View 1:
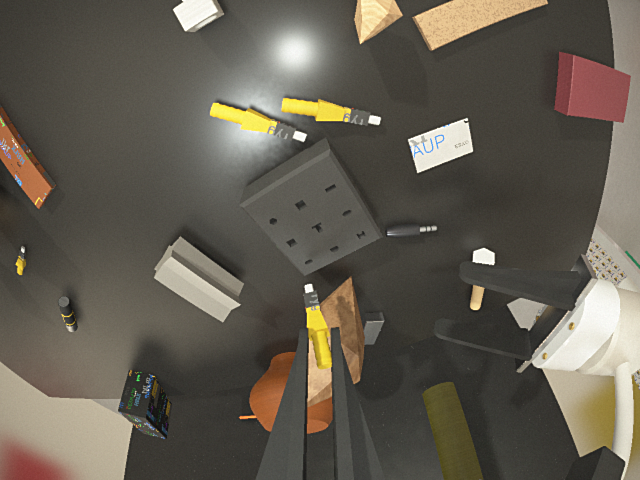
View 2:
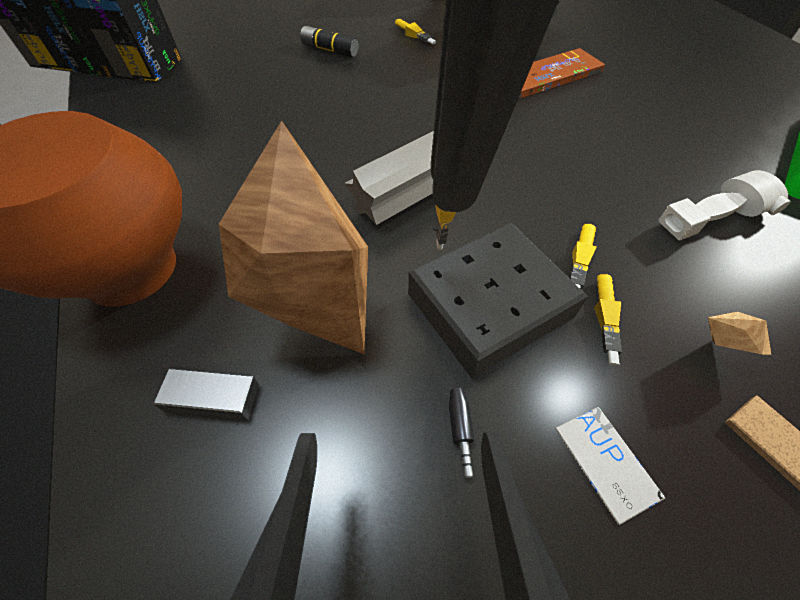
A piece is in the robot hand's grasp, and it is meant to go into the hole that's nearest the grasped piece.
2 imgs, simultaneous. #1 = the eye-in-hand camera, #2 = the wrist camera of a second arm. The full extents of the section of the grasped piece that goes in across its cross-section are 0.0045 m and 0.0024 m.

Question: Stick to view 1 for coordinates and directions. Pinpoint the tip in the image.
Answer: [308, 285]
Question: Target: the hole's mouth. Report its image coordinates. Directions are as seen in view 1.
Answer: [308, 262]
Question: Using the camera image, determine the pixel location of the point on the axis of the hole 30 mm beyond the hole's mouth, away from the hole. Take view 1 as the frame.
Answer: [311, 300]
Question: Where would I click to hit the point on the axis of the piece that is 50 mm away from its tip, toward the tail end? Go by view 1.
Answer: [325, 365]
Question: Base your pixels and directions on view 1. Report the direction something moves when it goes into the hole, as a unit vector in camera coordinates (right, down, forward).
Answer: [-0.08, -0.61, 0.79]
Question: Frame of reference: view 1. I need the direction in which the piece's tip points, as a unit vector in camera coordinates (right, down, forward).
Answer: [-0.17, -0.59, 0.79]
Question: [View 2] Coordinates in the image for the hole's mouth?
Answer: [437, 274]
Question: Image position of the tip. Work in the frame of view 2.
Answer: [439, 245]
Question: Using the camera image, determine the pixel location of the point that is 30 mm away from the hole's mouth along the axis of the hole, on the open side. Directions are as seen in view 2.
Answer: [442, 230]
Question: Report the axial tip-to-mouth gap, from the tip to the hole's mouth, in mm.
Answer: 19.1 mm
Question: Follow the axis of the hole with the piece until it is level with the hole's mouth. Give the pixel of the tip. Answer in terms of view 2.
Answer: [436, 272]
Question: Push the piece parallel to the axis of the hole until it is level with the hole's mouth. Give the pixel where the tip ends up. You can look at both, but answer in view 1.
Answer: [306, 262]
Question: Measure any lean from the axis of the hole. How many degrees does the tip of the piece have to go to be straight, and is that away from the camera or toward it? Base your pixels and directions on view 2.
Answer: 5°, toward the camera
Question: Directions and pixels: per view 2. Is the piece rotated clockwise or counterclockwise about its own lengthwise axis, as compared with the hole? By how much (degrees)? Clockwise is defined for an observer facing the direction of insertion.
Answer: Unclear from this view: somewhere between 39° clockwise and 7° clockwise. A closer look or another angle would help.
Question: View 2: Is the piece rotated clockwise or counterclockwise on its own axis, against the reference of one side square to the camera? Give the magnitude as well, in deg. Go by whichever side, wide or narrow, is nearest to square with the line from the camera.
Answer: Unclear from this view: probably between 6° counterclockwise and 38° counterclockwise. A closer look or another angle would help.
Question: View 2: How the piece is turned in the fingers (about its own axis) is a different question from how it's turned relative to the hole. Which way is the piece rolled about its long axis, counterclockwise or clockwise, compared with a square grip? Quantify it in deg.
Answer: Unclear from this view: probably between 4° clockwise and 27° counterclockwise. I'd look again from closer, or from another side.
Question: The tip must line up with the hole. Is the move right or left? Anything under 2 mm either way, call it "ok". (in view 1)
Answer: ok
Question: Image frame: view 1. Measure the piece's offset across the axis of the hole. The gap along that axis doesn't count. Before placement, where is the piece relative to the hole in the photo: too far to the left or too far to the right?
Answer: It's too far to the left.
